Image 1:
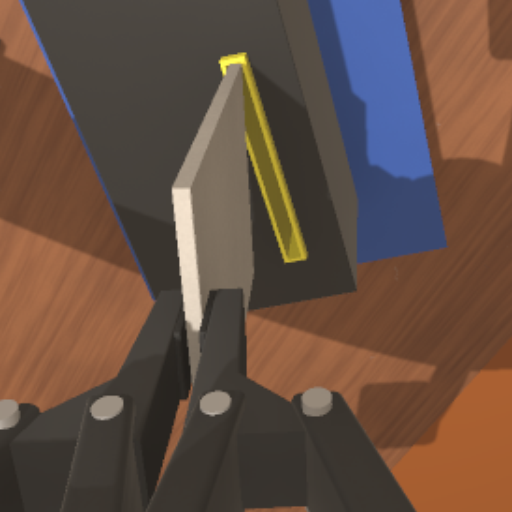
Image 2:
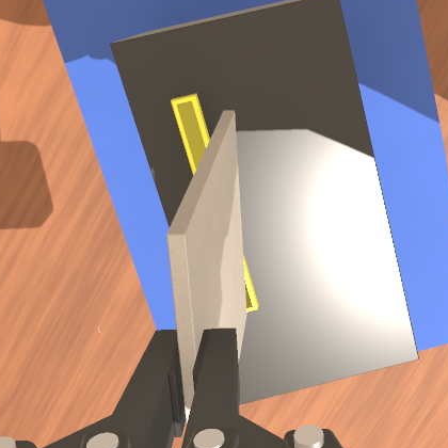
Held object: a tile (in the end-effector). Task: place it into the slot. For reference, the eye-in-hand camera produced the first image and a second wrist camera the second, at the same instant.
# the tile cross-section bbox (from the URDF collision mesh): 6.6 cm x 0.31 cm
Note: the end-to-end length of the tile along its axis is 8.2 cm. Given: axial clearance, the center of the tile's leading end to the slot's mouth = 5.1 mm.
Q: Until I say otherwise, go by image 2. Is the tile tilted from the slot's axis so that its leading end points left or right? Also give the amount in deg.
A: 1 degree right

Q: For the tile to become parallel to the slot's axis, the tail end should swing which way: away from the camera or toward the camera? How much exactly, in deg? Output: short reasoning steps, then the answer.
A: If it were straight, the tile would be seen about 18° from end-on
It's seen about 25° from end-on
Its tail end leans 25 - 18 = 7° away from the camera, so its leading end points toward the camera
=> 7 degrees toward

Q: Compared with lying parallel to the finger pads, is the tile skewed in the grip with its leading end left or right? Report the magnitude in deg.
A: 0 degrees

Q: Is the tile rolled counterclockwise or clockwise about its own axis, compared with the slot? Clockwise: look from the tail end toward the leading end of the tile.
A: clockwise
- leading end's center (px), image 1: (242, 173)
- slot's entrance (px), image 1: (266, 168)
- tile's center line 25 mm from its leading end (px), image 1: (232, 212)
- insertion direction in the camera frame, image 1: [-0.03, -0.47, 0.88]
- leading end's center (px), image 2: (236, 218)
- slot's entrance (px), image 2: (216, 210)
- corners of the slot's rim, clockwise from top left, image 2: (176, 104), (191, 100), (252, 306), (238, 310)
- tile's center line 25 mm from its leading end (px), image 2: (226, 256)
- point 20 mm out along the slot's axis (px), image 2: (209, 232)
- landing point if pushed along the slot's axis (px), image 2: (237, 213)
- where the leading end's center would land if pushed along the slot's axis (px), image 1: (245, 165)

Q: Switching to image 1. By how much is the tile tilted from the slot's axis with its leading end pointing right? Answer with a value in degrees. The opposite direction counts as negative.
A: -1

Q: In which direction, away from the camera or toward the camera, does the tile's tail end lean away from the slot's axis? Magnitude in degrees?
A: 6 degrees toward

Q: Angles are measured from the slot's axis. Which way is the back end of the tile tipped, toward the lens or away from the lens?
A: Toward the lens
